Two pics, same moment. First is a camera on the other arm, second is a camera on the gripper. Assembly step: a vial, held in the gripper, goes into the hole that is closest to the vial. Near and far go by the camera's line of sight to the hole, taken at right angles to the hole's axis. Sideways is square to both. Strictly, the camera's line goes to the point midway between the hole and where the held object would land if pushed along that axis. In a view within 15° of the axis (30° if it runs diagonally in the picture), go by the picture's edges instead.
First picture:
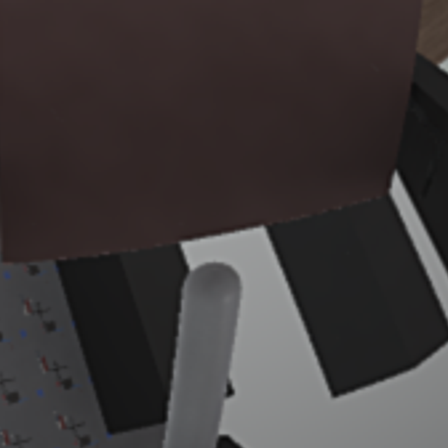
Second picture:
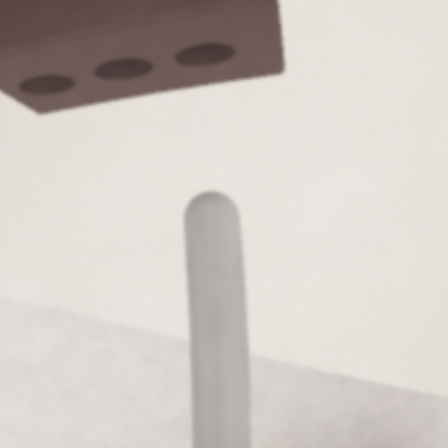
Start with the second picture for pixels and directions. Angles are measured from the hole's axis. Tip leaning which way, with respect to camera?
Away from the camera.
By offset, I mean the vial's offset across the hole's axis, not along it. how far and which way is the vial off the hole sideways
3.0 mm left
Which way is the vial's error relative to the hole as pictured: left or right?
Left
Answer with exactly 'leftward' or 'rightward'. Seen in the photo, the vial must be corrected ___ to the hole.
rightward
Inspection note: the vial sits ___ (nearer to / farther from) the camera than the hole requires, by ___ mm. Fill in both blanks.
Farther from, 3.6 mm
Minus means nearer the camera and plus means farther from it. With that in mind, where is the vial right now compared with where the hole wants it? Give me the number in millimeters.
+3.6 mm
